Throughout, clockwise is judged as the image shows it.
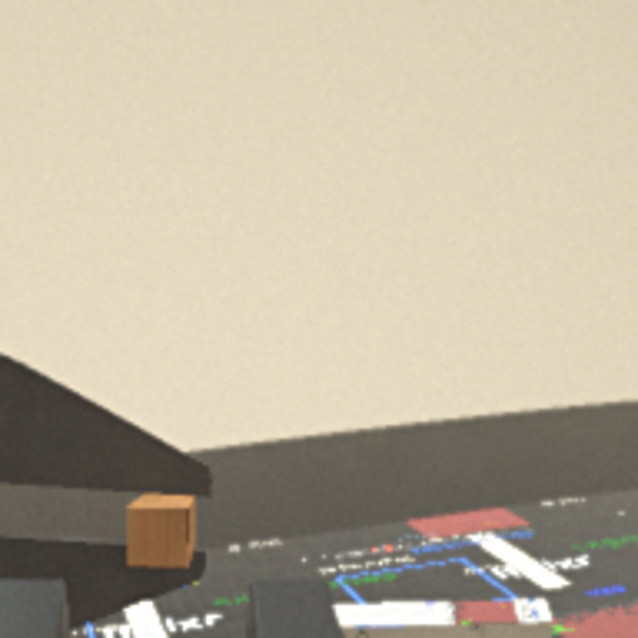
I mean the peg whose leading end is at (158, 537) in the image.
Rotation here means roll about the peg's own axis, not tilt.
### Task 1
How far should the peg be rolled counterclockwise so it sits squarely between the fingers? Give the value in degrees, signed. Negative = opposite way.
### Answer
-3
